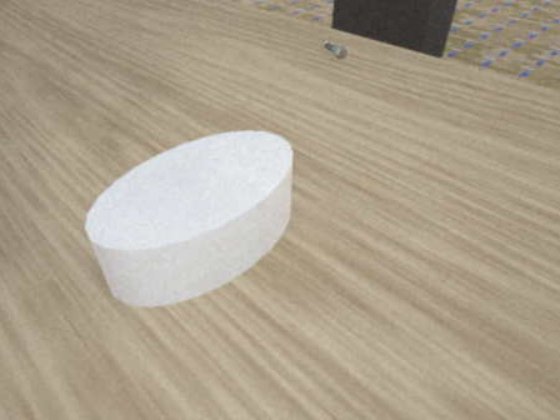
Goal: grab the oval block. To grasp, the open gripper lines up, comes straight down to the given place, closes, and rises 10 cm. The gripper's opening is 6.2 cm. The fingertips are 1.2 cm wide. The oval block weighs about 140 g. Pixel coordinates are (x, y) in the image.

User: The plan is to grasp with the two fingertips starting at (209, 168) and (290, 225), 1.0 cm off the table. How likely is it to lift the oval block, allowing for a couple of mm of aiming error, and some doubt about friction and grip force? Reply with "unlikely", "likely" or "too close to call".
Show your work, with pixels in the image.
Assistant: Way in: clear.
The fingers overlap it by 2.2 cm from their tips.
Width at the pads: 5.3 cm
Once gripped, the pads press on it about 15° from head-on.
Weight: about 140 g
Center of mass: (203, 209), 2.6 cm horizontally from the middle of where it's gripped
The pads can hold that.
Answer: likely
